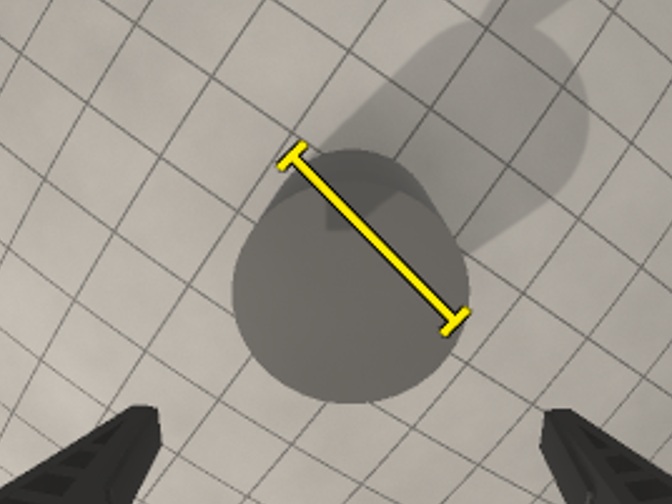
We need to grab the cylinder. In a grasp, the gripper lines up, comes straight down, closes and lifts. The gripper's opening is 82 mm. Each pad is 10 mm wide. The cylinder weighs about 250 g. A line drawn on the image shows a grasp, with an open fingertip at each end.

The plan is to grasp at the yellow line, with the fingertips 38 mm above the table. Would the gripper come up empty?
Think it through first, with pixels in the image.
Open fingertips: [291, 155] and [455, 321]
Way in: clear.
The fingers overlap it by 39 mm from their tips.
Width at the pads: 66 mm
Once gripped, the pads press on it about 10° from head-on.
Weight: about 250 g
Center of mass: [351, 261], 11 mm horizontally from the middle of where it's gripped
The pads can hold that.
Answer: No
